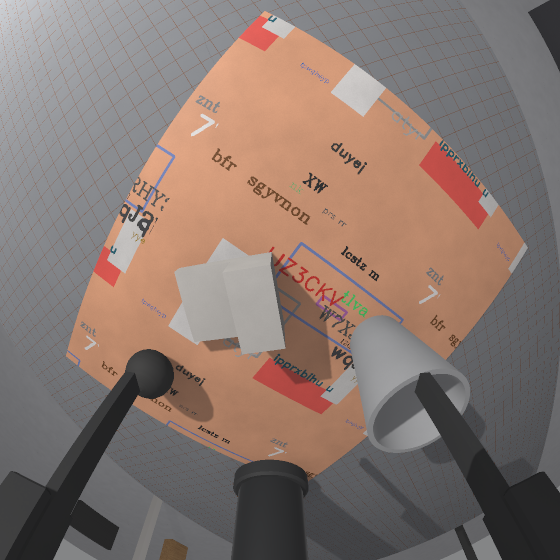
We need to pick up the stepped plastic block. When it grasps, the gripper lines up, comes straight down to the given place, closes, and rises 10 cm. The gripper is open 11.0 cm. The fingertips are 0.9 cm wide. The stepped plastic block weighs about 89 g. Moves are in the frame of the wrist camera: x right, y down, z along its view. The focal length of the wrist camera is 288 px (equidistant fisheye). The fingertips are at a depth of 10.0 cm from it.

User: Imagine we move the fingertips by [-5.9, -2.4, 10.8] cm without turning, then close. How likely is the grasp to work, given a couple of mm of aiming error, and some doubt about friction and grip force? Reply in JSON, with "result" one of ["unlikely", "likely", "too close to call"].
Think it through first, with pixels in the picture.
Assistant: Open fingertips: [134, 300] and [273, 302]
Their height above the table: 1.5 cm
Way in: a finger hits the stepped plastic block at [278, 320].
Answer: {"result": "unlikely"}
